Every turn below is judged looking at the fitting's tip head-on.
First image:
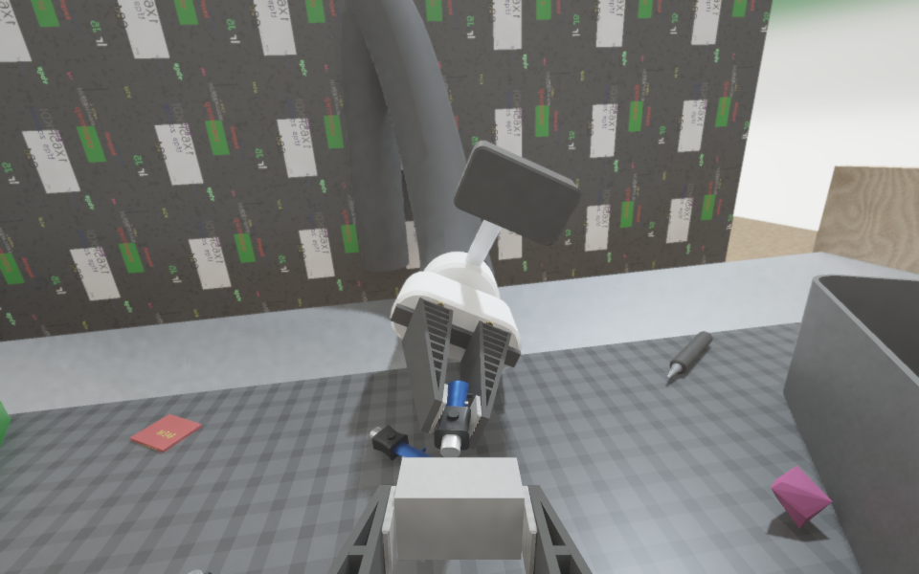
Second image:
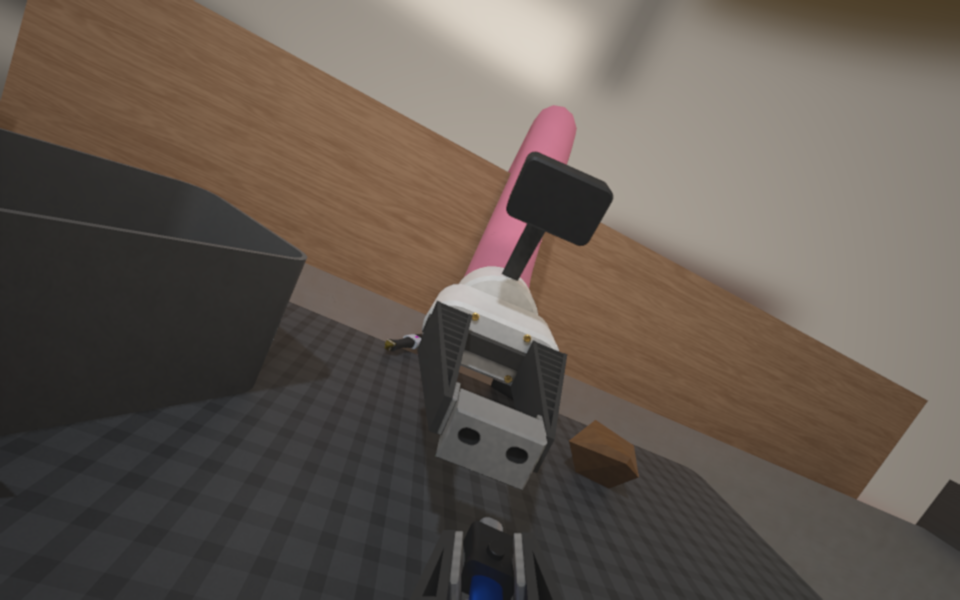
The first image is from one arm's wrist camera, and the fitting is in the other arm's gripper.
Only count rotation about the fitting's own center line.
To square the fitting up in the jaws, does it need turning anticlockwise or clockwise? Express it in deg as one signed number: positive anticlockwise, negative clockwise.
-23
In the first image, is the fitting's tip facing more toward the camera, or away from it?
Toward
